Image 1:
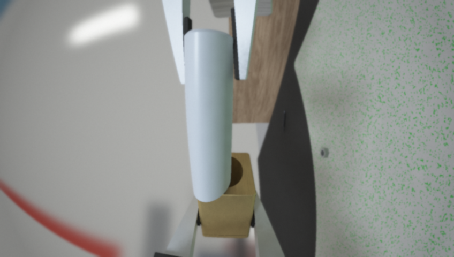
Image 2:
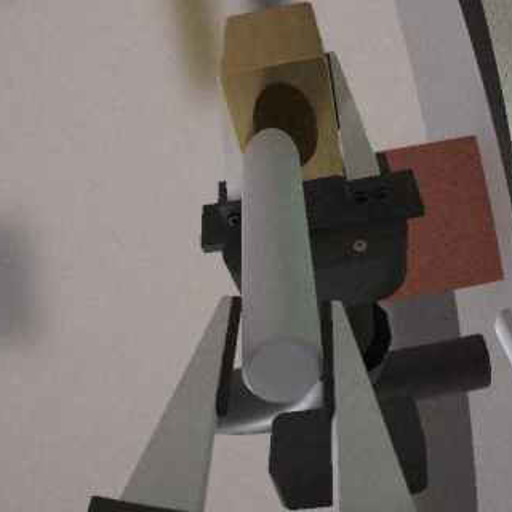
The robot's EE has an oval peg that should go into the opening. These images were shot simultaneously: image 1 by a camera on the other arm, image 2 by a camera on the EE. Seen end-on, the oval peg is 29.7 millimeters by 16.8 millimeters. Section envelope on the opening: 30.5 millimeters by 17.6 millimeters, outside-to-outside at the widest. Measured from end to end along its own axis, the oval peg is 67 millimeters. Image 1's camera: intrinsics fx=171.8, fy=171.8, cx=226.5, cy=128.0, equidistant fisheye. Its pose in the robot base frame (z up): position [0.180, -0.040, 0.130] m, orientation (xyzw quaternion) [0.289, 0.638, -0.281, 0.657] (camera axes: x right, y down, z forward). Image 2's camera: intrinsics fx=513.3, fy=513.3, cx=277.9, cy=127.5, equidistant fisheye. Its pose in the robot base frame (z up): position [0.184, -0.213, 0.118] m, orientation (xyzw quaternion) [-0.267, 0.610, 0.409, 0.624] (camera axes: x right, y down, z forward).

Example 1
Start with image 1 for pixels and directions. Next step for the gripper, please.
Twist the oval peg 12° anticlockwise, as seen from its rear end. Shift the oval peg 7.6 mm to the right and 12.1 mm away from the viewer. Then push it straight in.
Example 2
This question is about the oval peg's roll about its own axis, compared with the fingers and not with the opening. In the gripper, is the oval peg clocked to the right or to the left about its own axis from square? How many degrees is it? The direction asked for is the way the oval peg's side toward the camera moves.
0°
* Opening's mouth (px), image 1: x=227, y=169
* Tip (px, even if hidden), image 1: x=212, y=183
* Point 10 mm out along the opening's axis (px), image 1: x=227, y=154
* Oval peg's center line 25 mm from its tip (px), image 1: x=211, y=137
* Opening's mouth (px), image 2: x=286, y=128
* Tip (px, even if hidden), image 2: x=270, y=166
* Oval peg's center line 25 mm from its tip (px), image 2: x=274, y=229
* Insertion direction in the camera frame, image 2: [-0.05, -0.58, 0.81]
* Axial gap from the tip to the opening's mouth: 0.1 mm
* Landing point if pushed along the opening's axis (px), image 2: x=270, y=166
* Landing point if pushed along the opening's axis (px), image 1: x=213, y=183
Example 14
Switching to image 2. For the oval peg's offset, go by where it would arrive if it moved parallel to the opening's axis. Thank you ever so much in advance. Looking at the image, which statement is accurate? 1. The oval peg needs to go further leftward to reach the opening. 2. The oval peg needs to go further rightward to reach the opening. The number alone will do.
2
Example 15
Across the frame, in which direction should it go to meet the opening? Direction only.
right
